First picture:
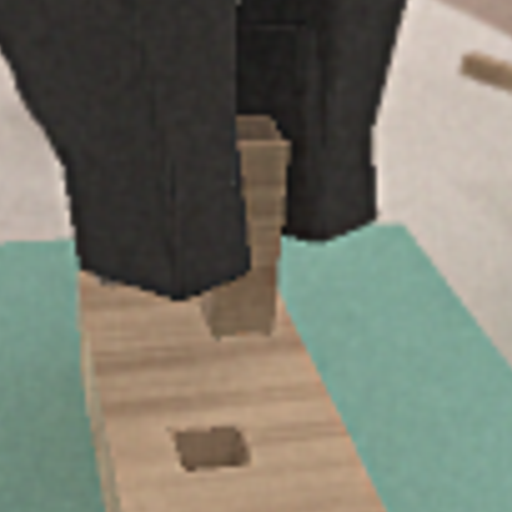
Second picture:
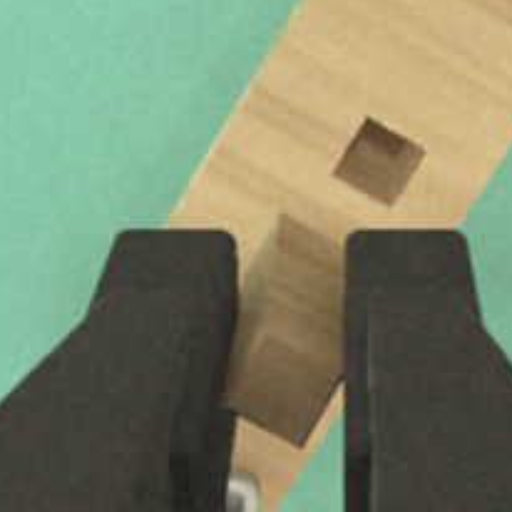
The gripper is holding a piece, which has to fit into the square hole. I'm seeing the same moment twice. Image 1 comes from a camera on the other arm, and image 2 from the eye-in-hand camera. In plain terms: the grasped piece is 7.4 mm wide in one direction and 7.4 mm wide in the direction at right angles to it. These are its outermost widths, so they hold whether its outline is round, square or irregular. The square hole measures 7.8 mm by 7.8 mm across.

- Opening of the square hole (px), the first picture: (211, 445)
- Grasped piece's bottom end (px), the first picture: (235, 320)
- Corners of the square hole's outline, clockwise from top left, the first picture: (171, 429), (237, 422), (251, 462), (182, 469)
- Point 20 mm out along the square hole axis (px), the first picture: (215, 291)
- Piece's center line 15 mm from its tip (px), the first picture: (241, 206)
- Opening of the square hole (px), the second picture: (379, 163)
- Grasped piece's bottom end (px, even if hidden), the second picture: (295, 258)
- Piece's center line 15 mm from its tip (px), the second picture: (288, 330)
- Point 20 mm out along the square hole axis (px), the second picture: (384, 243)
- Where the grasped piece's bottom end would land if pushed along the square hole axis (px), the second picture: (301, 214)
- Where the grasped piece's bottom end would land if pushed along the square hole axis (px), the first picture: (232, 396)
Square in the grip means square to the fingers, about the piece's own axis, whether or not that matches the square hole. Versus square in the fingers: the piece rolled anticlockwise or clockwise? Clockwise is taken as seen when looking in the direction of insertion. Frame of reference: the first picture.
Clockwise
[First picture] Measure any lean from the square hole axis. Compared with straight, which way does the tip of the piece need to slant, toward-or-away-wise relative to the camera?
Toward the camera
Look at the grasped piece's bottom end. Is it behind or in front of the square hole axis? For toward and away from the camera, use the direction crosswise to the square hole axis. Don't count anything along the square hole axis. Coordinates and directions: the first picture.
Behind
